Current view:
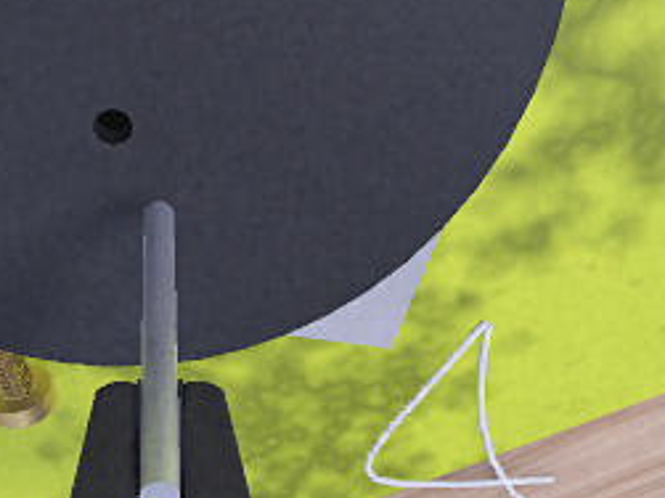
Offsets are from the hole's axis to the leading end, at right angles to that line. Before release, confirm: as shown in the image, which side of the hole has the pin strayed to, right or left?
Right
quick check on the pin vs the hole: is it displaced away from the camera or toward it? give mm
away from the camera, 11.0 mm
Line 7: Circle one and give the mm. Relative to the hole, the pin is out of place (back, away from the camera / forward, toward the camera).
Back, away from the camera, 11.0 mm
